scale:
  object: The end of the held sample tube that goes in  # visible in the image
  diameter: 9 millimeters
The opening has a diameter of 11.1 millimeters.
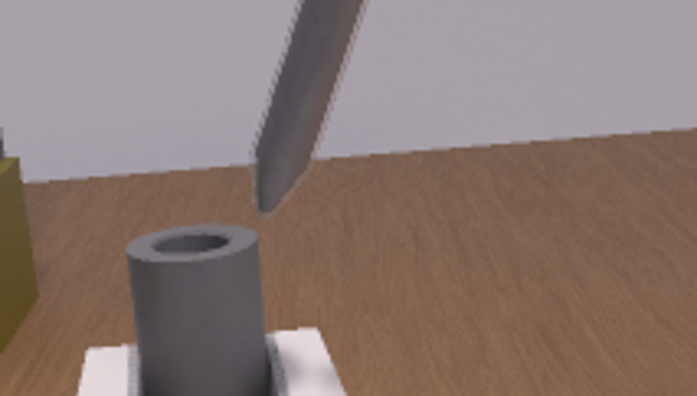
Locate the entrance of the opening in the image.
(191, 242)

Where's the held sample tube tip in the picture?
(263, 215)

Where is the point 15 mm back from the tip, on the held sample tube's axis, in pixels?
(295, 116)

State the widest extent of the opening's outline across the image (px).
76

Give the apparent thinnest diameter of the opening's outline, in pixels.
20

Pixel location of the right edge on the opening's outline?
(229, 238)

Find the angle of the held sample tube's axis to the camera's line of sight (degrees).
72

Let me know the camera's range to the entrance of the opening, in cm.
17.0 cm

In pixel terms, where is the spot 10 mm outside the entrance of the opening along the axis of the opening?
(184, 174)

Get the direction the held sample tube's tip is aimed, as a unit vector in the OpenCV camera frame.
[-0.25, 0.88, 0.40]

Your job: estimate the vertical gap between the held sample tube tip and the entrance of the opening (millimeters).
3.0

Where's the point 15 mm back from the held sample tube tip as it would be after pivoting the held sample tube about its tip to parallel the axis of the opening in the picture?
(254, 111)

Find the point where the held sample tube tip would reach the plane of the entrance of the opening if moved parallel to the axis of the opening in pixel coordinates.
(264, 236)

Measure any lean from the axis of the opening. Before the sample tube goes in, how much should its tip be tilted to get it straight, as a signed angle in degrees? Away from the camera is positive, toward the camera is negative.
-5°

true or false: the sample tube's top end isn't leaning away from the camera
true

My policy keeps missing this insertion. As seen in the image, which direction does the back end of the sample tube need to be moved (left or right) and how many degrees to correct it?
Left, 21 degrees

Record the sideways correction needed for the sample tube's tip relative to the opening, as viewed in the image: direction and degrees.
Right, 21°
